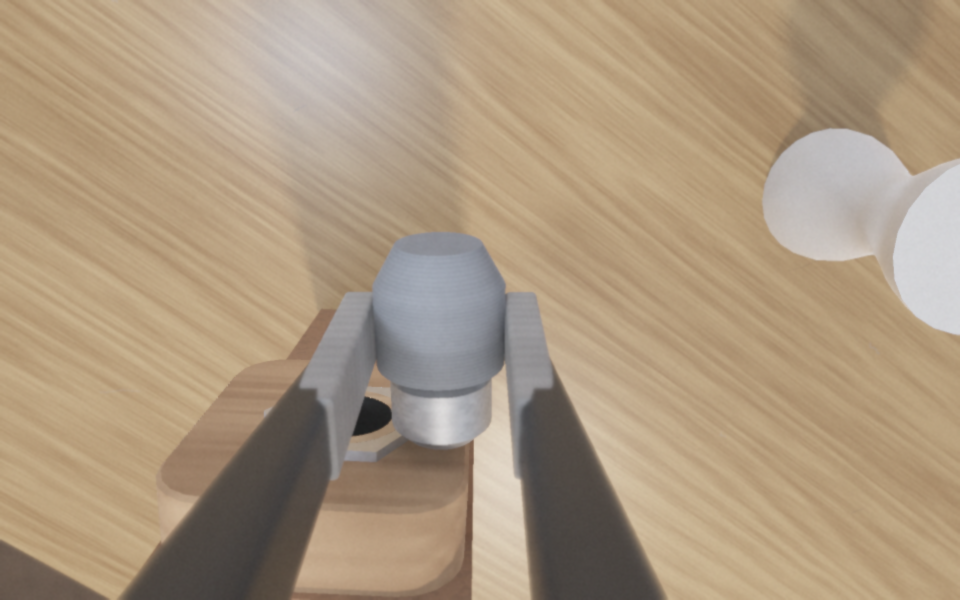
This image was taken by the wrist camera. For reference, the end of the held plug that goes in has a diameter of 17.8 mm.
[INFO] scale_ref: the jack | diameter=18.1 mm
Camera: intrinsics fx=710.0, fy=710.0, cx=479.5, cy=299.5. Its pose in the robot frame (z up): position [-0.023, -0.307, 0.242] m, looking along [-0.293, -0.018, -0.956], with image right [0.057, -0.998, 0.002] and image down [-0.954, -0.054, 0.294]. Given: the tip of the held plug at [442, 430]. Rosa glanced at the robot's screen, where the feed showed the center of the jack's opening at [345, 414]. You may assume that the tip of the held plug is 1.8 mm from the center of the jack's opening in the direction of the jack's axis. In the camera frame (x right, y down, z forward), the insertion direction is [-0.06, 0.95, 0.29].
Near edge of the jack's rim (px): [341, 437]
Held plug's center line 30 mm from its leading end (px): [439, 273]
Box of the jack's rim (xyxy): [297, 394, 392, 437]
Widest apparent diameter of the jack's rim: 96 px
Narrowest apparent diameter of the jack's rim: 42 px
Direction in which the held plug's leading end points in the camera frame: [0.00, 0.94, 0.35]
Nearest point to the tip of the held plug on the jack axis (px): [345, 406]
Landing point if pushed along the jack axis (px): [442, 439]

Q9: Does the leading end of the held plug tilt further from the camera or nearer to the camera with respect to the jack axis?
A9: Further

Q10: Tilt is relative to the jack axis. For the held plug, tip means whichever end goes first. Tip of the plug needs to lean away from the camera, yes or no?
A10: No

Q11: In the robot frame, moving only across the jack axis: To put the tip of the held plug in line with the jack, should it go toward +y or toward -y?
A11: +y

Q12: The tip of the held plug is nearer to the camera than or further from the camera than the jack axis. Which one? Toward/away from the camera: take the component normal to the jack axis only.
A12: Nearer

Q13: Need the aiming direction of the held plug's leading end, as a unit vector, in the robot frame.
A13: [-1.00, -0.06, -0.06]

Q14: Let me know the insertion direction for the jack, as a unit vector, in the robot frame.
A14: [-1.00, 0.00, 0.00]

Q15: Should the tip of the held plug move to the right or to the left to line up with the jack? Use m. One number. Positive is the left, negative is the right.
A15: 0.018

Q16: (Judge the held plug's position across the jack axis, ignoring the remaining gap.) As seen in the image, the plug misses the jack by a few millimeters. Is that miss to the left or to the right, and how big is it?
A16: To the right, 18 mm

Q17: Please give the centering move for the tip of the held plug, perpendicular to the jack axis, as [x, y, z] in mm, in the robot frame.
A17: [0.0, 18.9, -7.9]
